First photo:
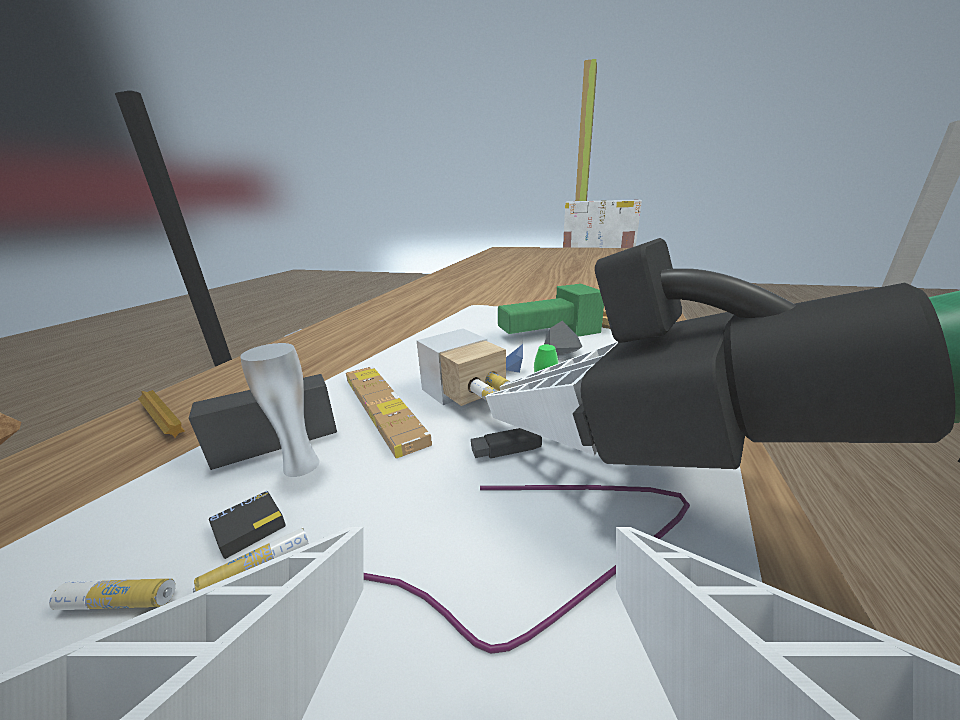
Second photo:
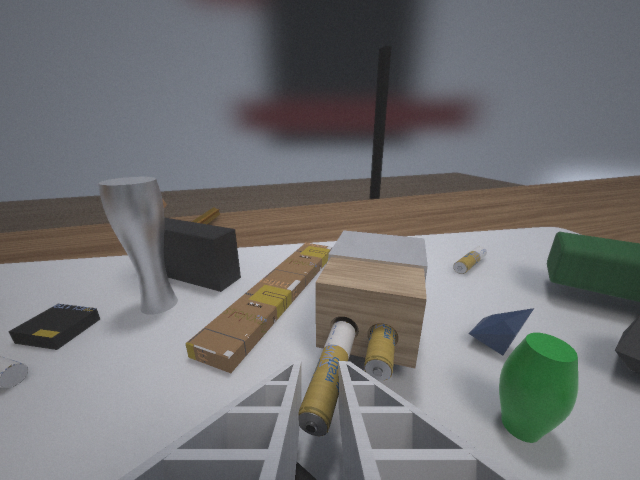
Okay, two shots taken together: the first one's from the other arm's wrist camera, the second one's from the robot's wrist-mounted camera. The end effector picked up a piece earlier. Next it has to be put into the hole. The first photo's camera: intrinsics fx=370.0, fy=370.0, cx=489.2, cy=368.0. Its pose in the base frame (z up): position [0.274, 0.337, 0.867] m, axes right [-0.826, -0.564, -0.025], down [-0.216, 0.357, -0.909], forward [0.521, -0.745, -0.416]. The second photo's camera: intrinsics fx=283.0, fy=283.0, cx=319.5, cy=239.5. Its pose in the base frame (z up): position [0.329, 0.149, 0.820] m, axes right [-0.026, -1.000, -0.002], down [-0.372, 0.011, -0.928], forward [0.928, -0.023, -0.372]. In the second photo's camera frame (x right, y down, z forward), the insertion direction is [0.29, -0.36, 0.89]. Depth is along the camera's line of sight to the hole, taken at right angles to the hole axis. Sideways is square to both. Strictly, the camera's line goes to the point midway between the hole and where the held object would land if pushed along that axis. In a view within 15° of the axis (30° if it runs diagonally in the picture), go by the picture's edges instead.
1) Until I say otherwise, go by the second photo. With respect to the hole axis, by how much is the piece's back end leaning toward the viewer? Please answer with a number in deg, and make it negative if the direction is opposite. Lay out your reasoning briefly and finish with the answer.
If it were straight, the piece would be seen about 41° from end-on
It's seen about 41° from end-on
Its back end leans 41 - 41 = 0°
So: 0

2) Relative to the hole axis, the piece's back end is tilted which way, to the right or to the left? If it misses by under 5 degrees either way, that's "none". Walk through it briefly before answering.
Tip at (343, 330)
30 mm back along its center line: (324, 386)
If it were straight, that would be at (325, 386)
The difference has a component of 0.2 px to the left
At about 2.96 px/mm, that's 0.2 / 2.96 = 0.1 mm
Its back end leans asin(0.1 / 30) = 0° that way
So: none

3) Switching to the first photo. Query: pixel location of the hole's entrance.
(474, 385)

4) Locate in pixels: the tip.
(475, 385)

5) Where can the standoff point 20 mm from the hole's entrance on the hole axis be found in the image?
(490, 394)

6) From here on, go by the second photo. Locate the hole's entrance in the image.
(344, 328)

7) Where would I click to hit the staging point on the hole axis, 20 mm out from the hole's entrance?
(332, 362)

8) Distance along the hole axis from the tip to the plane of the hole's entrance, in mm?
1.2 mm

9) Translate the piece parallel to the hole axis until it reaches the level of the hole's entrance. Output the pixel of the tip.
(344, 328)

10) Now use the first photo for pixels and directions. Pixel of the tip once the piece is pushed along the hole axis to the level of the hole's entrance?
(474, 385)

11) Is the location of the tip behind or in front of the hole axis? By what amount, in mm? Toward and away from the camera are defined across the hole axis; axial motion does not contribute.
Behind, 0.1 mm
